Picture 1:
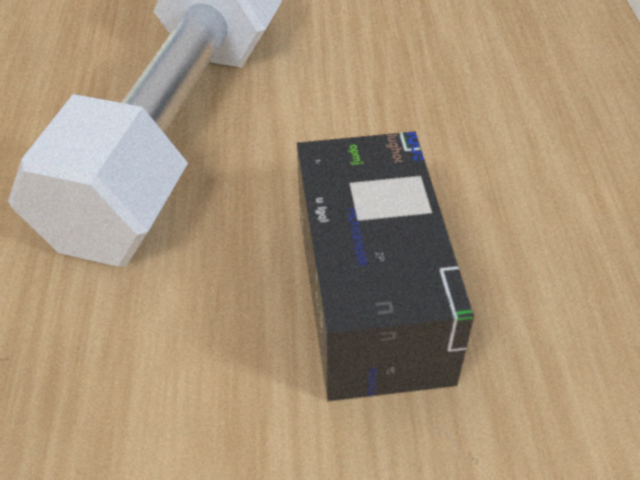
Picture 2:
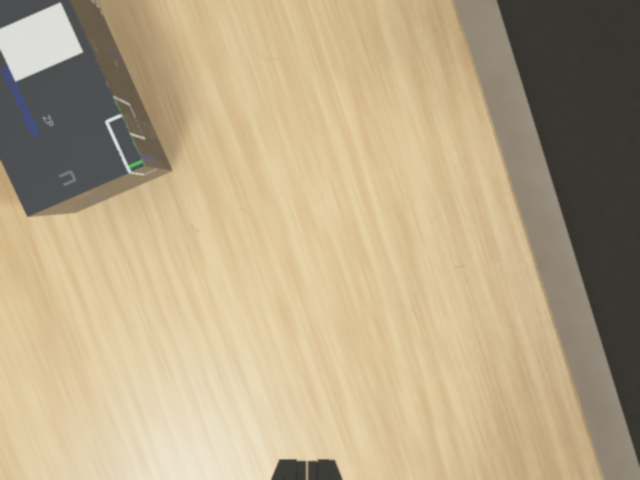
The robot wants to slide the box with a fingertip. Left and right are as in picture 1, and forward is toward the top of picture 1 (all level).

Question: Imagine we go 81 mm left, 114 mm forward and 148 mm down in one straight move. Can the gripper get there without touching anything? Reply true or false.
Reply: false
